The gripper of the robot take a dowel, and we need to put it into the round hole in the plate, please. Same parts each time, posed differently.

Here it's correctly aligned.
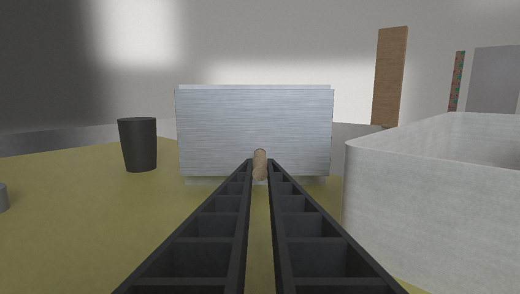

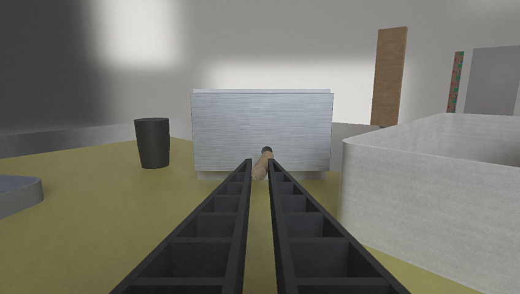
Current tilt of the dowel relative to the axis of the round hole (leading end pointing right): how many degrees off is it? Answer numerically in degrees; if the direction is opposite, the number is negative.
8
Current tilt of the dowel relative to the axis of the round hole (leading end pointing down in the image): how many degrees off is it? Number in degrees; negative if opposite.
2
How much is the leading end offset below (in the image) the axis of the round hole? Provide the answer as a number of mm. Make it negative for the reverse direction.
-1.6
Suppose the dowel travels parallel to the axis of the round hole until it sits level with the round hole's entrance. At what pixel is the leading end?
(266, 149)
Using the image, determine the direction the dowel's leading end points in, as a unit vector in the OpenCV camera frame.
[0.14, -0.17, 0.97]

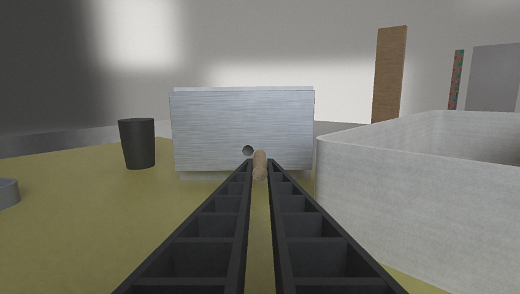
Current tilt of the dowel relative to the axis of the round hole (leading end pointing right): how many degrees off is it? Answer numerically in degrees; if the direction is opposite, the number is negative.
0
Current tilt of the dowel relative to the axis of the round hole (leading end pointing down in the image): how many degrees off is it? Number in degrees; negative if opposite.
1
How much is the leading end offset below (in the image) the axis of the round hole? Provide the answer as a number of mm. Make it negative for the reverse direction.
-0.7
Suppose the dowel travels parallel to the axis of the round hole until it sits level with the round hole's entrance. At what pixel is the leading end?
(259, 149)
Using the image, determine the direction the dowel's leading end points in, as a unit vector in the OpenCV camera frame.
[0.00, -0.20, 0.98]

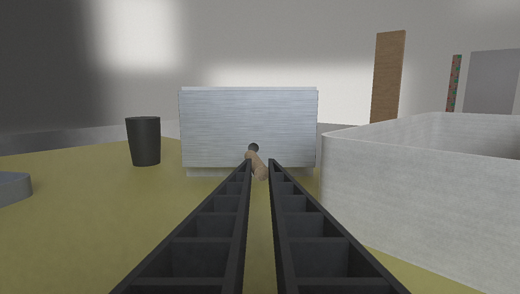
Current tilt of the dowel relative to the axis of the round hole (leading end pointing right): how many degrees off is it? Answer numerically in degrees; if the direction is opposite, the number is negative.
-10
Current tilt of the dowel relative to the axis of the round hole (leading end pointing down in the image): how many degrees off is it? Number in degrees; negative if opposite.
0
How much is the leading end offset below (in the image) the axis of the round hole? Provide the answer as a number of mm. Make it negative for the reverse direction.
-0.1
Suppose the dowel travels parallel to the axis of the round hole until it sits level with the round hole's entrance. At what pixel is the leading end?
(251, 148)
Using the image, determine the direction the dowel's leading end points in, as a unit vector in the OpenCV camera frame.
[-0.18, -0.19, 0.96]
